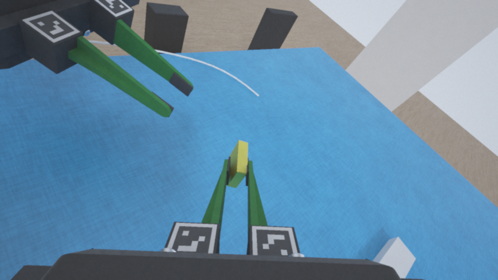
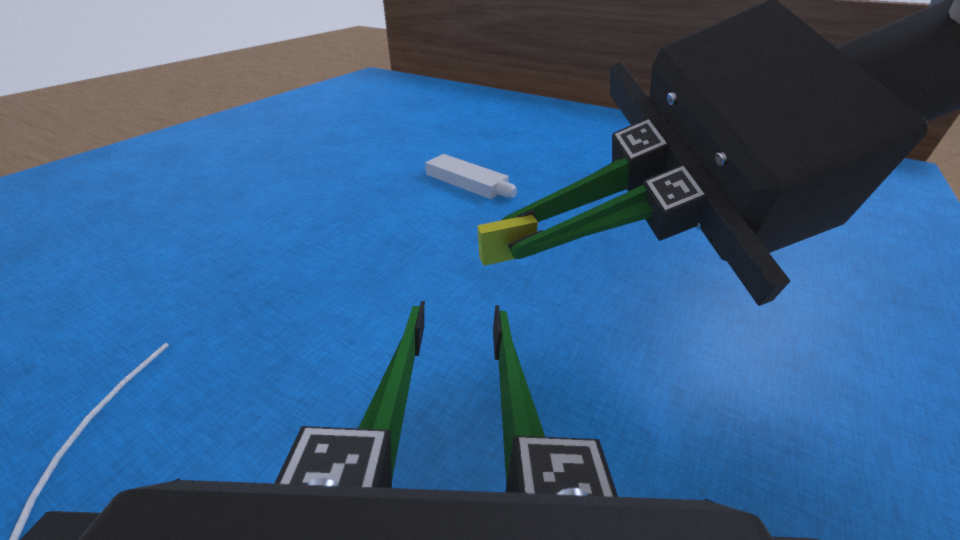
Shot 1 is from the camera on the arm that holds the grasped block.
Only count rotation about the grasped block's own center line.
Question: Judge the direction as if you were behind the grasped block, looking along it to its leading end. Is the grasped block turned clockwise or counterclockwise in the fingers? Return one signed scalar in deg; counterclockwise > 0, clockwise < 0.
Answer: -20
